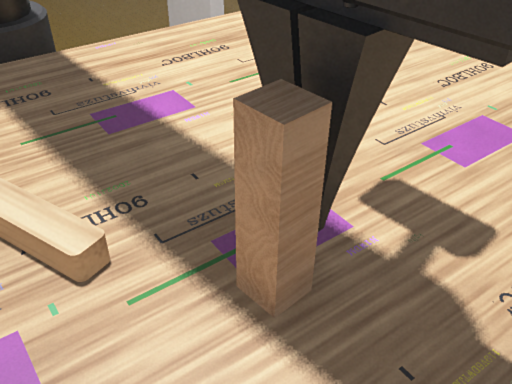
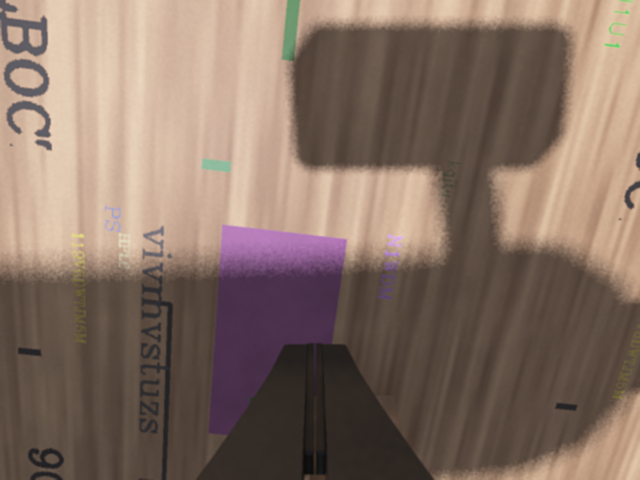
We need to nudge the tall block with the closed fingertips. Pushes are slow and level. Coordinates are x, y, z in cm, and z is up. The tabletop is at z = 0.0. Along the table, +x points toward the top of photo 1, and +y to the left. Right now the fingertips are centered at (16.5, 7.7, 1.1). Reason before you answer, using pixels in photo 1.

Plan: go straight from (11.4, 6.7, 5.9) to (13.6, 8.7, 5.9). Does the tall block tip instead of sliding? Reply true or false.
Center of mass: (277, 207)
Path: (360, 216) to (295, 177)
The push is 5.9 cm up, and the edge of the base is 1.2 cm past the center of mass.
Tipping takes table friction over about 0.2, and most tables have more.
Answer: true
